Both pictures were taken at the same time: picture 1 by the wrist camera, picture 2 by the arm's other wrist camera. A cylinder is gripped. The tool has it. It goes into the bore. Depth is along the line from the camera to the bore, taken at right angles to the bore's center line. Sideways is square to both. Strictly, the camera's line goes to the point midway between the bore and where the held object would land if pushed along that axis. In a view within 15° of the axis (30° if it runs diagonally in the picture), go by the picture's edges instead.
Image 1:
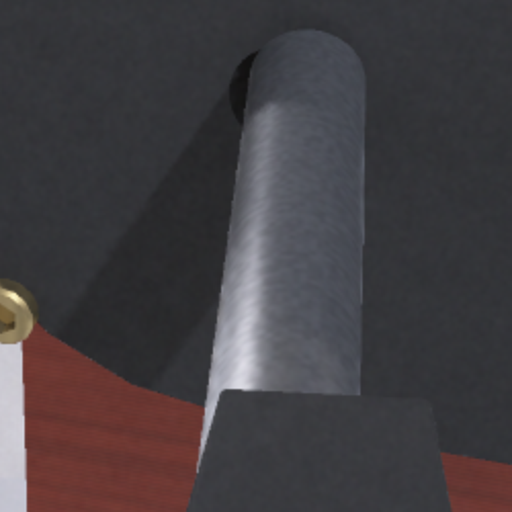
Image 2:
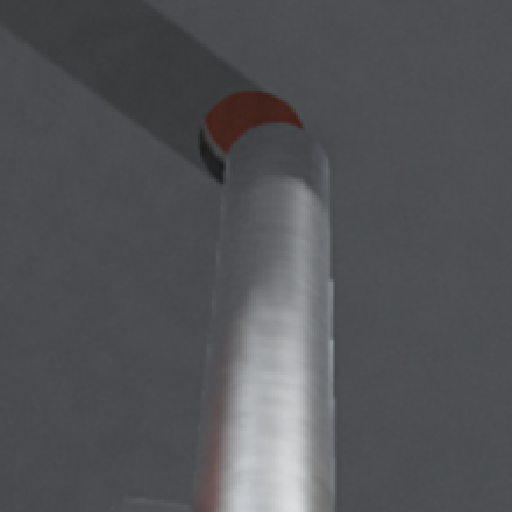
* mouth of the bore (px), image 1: (286, 99)
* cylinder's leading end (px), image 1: (307, 81)
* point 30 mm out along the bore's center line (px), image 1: (121, 434)
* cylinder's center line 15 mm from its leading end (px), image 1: (296, 228)
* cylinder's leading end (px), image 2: (277, 169)
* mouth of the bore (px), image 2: (252, 142)
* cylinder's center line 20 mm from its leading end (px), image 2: (270, 346)
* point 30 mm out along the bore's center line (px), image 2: (239, 315)
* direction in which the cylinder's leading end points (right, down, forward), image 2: [0.04, -0.38, 0.93]
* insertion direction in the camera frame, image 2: [0.03, -0.19, 0.98]
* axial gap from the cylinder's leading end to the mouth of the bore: 0.8 mm
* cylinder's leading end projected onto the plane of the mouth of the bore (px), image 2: (277, 166)
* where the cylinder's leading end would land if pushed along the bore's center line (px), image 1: (310, 75)

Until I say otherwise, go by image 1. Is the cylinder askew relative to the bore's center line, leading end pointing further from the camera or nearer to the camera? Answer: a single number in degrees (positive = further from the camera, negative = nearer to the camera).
5

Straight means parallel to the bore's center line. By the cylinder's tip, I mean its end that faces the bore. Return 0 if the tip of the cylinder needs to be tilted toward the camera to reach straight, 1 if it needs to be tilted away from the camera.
0

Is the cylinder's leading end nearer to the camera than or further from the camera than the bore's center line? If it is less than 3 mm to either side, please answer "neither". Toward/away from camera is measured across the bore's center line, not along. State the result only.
neither

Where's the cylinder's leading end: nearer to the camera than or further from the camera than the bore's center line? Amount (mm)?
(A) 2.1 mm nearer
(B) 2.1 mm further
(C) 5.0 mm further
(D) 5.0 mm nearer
A
